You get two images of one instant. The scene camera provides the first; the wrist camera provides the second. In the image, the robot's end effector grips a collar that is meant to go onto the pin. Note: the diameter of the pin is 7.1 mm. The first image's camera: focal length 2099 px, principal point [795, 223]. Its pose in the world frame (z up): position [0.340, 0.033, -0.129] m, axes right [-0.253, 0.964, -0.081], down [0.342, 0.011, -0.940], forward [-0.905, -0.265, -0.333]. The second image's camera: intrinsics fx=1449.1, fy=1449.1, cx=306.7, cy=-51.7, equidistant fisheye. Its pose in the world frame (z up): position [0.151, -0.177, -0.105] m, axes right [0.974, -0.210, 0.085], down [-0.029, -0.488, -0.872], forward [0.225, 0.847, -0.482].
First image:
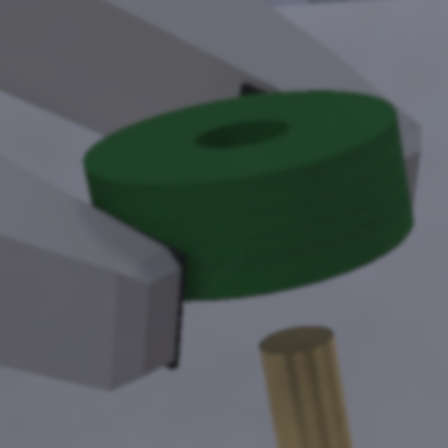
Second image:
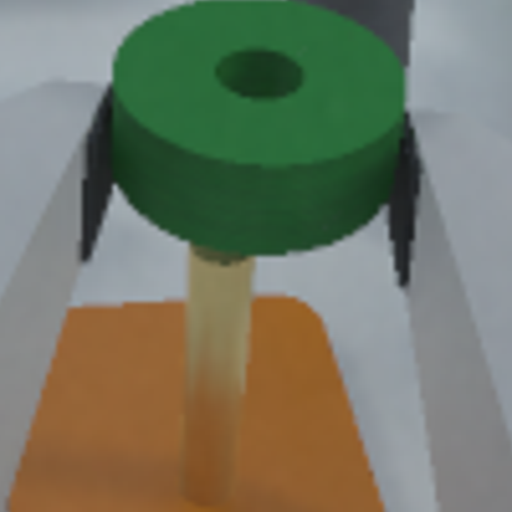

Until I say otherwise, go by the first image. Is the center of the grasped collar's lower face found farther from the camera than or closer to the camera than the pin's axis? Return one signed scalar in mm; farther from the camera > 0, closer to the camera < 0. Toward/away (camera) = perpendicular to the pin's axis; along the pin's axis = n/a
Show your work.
The first image: leading end at [262, 245], pin at [296, 339]
The second image: leading end at [252, 163], pin at [222, 242]
Let g be the gap along the axis, d the offset away from the first image's camera, and s the offset to the right in the first image
s ≈ -1.6 mm
In the first image it looks 9.1 mm out along the axis: 0.93 g + 0.36 d = 9.1
In the second image it looks 8.0 mm out along the axis: 0.76 g - 0.45 d + 0.48 s = 8.0
Solving: g = 10.5 mm, d = -1.8 mm
Answer: -1.8
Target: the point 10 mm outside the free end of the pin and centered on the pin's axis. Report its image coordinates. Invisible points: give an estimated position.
[279, 241]
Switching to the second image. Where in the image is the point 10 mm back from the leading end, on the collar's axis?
[259, 81]
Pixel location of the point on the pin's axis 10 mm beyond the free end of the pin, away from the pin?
[228, 166]
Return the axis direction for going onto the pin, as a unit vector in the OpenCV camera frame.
[-0.09, 0.87, 0.48]
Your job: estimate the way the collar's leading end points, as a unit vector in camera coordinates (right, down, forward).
[-0.09, 0.87, 0.49]
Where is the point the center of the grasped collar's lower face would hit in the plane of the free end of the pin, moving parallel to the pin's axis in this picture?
[246, 243]
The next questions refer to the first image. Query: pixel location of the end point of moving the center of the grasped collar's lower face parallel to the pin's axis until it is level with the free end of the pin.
[281, 349]
